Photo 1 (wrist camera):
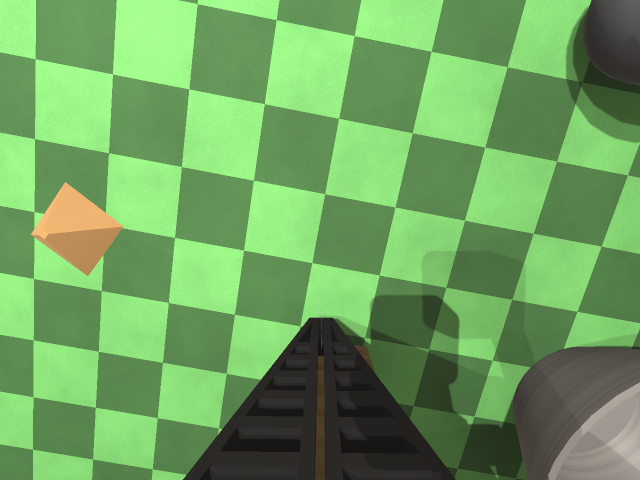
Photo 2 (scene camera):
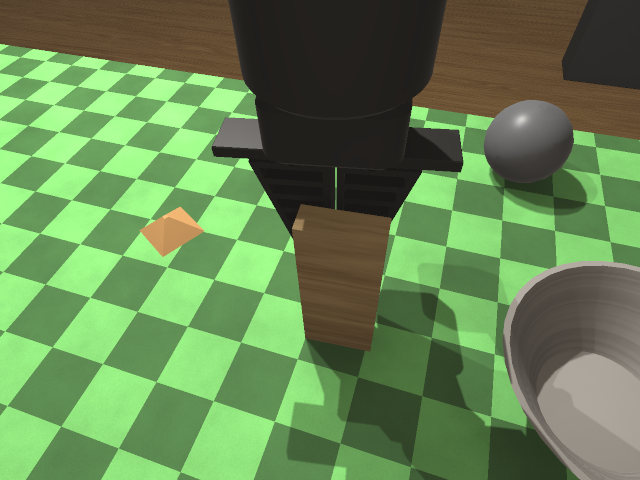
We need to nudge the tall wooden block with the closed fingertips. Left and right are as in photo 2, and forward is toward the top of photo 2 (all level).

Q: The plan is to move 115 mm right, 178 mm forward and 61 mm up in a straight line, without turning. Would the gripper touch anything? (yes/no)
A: no
